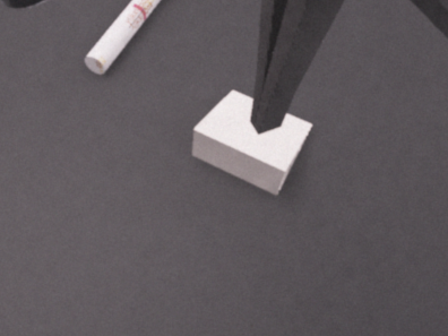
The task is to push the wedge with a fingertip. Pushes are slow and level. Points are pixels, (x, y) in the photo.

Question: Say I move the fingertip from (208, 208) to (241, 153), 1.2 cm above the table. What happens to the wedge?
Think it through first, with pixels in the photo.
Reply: In the photo, it goes mostly up.
The center of mass is at (249, 141).
The push's line passes through the center of mass.
Pushing up, through the center of mass, slides it with almost no turn.
Answer: It slides along with almost no turn.
